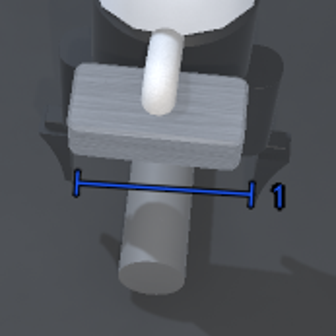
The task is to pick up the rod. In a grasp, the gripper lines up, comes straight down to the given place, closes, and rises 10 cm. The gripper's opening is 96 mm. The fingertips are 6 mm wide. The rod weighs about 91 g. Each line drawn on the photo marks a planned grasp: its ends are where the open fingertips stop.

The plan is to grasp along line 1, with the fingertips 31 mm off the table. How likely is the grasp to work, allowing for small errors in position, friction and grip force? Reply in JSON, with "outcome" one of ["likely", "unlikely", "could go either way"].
{"outcome": "unlikely"}
